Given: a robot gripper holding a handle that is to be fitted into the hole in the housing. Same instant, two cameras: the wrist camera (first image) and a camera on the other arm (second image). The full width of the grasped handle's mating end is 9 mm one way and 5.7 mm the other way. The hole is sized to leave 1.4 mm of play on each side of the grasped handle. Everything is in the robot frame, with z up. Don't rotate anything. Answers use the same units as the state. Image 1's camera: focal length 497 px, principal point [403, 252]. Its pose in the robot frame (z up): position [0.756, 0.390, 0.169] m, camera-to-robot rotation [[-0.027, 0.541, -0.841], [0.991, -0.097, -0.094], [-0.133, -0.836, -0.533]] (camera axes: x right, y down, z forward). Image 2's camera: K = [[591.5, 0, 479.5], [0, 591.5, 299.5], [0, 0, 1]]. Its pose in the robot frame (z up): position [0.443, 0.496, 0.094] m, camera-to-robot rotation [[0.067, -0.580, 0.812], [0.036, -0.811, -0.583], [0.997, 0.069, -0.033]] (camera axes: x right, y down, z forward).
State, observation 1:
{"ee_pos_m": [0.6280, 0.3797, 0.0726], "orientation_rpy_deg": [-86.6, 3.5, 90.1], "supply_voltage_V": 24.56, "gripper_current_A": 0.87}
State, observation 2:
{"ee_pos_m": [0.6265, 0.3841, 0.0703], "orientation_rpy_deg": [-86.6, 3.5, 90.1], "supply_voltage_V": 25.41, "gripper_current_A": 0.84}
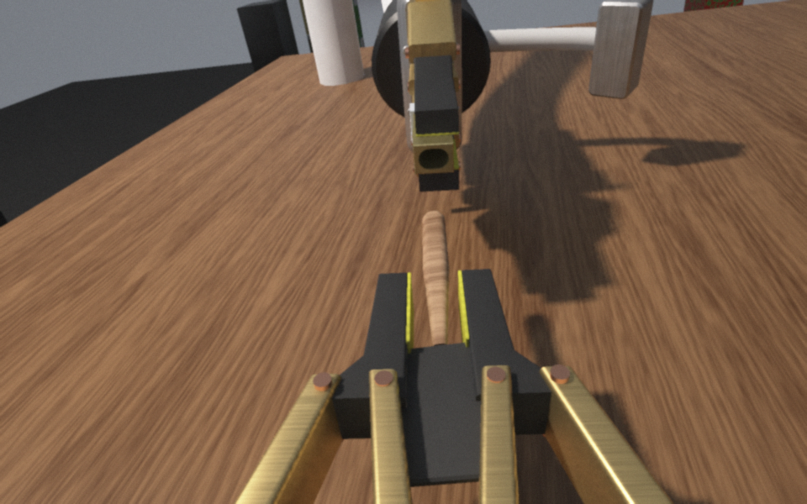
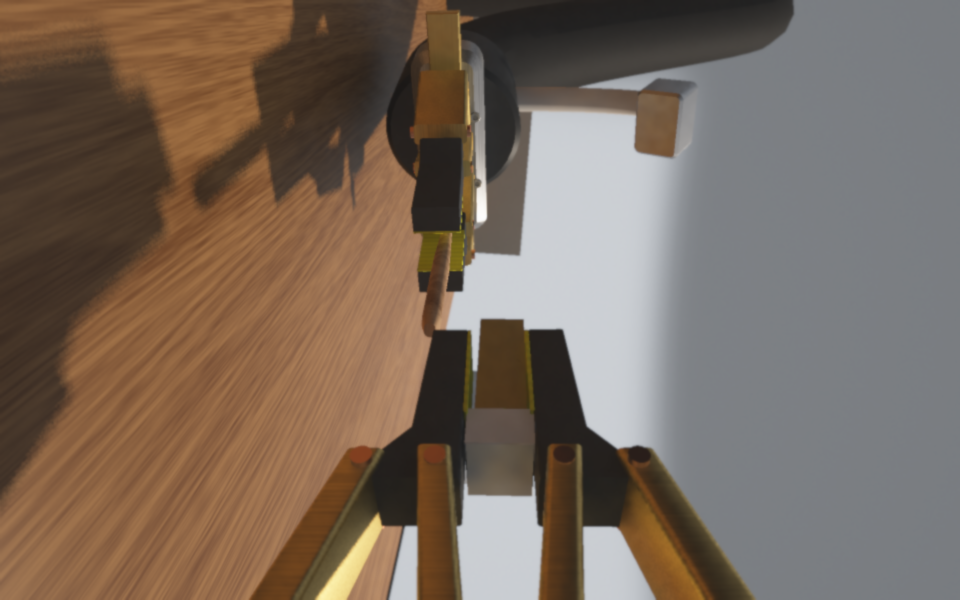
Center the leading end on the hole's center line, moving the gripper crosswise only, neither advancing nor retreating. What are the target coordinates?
[0.6271, 0.3865, 0.0918]
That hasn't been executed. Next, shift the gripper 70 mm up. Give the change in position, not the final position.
[0.0000, 0.0000, 0.0700]
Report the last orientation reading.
[-86.6, 3.5, 90.1]
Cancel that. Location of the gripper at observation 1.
[0.6280, 0.3797, 0.0726]
